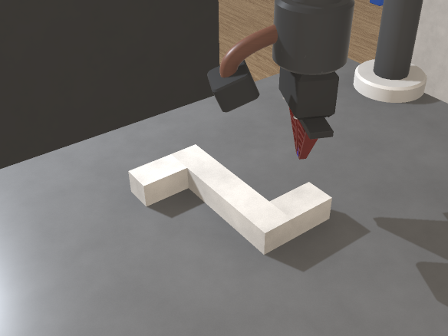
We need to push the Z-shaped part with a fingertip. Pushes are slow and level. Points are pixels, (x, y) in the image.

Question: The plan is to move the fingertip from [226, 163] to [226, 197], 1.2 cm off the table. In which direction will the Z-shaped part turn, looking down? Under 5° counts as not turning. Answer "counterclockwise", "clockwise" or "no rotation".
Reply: counterclockwise
